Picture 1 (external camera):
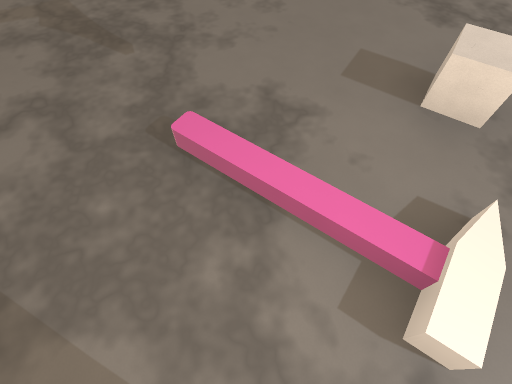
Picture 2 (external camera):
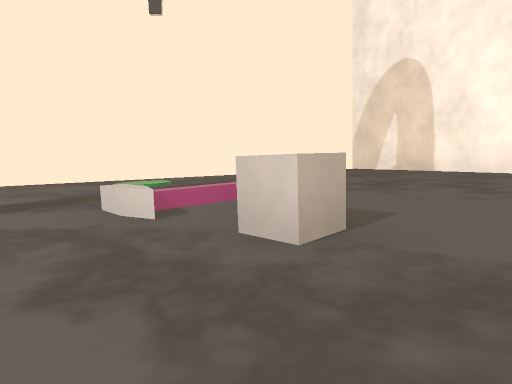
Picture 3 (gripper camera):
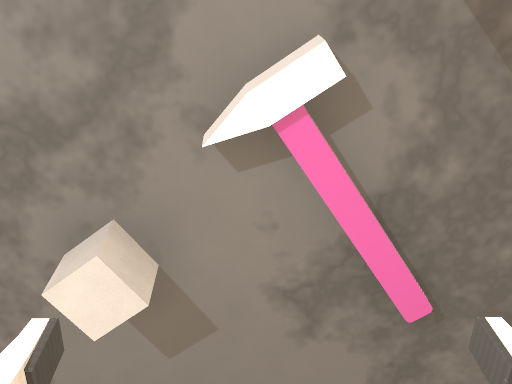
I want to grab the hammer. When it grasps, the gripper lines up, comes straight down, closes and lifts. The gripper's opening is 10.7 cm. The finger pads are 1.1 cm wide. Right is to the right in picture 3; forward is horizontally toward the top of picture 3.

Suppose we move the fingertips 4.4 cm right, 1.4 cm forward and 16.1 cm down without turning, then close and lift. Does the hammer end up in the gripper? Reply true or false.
false

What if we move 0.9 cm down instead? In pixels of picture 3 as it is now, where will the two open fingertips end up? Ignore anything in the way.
(72, 309) and (457, 308)

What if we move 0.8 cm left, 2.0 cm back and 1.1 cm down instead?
(57, 361) and (418, 359)

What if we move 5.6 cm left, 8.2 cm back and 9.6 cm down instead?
(35, 335) and (251, 334)
